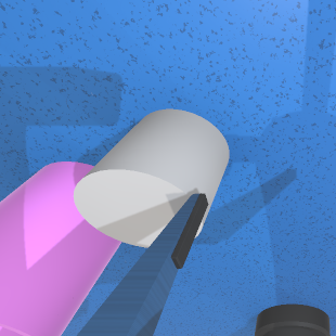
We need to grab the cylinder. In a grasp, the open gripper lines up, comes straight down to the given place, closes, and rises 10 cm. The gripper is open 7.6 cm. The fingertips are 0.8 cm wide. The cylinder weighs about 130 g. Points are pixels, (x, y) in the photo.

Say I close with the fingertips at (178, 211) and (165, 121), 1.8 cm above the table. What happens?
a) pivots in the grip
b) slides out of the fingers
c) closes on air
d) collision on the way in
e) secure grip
e
